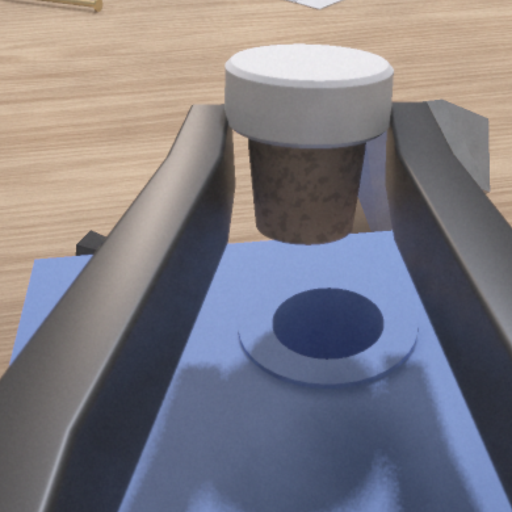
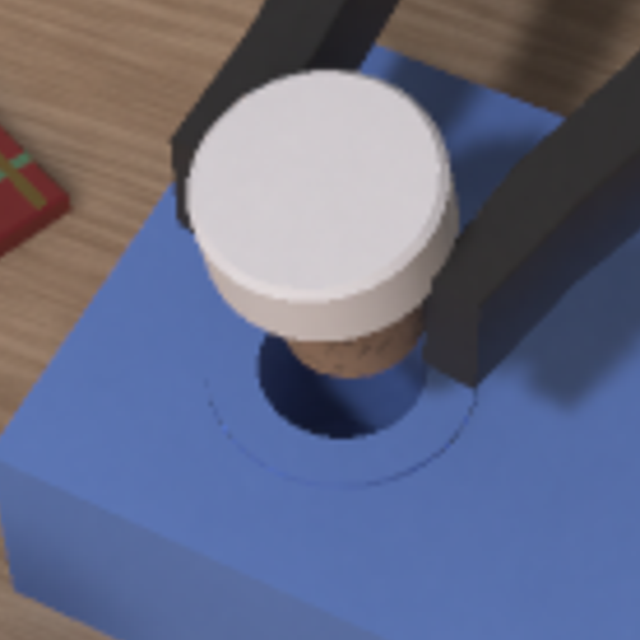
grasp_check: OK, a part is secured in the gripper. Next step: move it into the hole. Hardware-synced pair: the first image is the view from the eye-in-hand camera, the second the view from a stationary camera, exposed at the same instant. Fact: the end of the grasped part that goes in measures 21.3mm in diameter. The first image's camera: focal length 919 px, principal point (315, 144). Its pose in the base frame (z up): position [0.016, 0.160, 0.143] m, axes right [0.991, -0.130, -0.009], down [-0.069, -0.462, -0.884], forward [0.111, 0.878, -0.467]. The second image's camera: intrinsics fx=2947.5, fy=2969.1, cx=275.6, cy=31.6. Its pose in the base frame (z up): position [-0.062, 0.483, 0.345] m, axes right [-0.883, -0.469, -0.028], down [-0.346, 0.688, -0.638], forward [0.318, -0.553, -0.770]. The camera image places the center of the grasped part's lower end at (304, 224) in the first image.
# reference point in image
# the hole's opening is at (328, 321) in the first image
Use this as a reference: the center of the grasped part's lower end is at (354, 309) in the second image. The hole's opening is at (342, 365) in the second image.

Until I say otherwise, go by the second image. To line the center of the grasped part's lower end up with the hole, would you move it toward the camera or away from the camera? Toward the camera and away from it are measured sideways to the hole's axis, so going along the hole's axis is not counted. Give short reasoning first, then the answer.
The second image: leading end at (354, 309), hole at (342, 365)
The first image: leading end at (304, 224), hole at (328, 321)
Let g be the gap along the axis, d the offset away from the second image's camera, and s the offset to the right in the second image
s ≈ 1.6 mm
In the second image it looks 6.6 mm out along the axis: 0.55 g + 0.84 d = 6.6
In the first image it looks 17.8 mm out along the axis: 0.78 g - 0.51 d - 0.37 s = 17.8
Solving: g = 20.1 mm, d = -5.3 mm
=> away
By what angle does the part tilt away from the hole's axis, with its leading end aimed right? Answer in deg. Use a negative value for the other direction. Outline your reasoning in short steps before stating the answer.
Leading end at (354, 309)
30 mm back along its center line: (318, 185)
If it were straight, that would be at (352, 158)
The difference has a component of 34.7 px left
At about 8.87 px/mm, that's 34.7 / 8.87 = 3.9 mm
Its rear end leans asin(3.9 / 30) = 7° that way, so its leading end points right
=> 7
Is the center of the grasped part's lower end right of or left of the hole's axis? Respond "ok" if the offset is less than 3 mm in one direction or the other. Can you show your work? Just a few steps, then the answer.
Leading end at (354, 309), hole at (342, 365)
Gap along the axis ≈ 20.1 mm
Pushed straight in, it lands at (355, 400)
Its miss has a component of 12.4 px right
Scale that way ≈ 7.89 px/mm
Offset = 12.4 / 7.89 = 1.6 mm
=> ok
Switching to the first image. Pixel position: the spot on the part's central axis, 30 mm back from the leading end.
(309, 68)
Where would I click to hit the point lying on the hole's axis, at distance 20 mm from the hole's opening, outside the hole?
(327, 235)
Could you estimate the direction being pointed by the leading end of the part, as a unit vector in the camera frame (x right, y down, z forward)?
[-0.03, 0.95, 0.31]
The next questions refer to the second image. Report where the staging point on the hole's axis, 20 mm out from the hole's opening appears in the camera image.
(341, 274)
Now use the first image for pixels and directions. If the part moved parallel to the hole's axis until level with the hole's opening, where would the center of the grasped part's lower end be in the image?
(305, 310)
